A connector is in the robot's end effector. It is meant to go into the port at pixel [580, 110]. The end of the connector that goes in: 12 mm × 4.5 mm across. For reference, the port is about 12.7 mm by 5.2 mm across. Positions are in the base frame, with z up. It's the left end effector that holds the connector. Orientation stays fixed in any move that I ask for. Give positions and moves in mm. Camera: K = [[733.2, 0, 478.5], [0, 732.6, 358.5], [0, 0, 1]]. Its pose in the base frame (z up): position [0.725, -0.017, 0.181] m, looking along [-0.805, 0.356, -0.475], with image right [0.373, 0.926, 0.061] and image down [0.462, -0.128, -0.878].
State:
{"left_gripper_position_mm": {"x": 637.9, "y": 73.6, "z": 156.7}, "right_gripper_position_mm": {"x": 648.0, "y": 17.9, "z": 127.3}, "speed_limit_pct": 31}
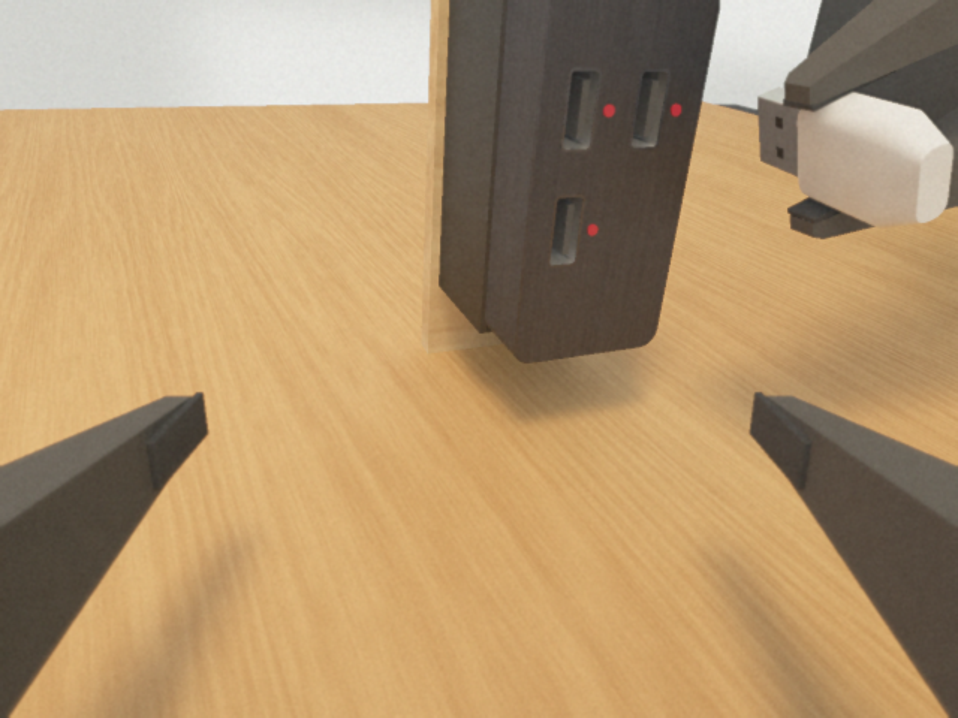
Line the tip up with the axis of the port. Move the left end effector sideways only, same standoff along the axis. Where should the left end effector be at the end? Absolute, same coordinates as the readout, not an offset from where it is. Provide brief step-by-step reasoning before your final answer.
Now at {"x": 637.9, "y": 73.6, "z": 156.7}
Move by {"x": 0.0, "y": -31.3, "z": 0.6}
x: 637.9 + 0.0 = 637.9
y: 73.6 - 31.3 = 42.3
z: 156.7 + 0.6 = 157.3
Answer: {"x": 637.9, "y": 42.3, "z": 157.3}

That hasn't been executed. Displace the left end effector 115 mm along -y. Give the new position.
{"x": 637.9, "y": -41.4, "z": 156.7}
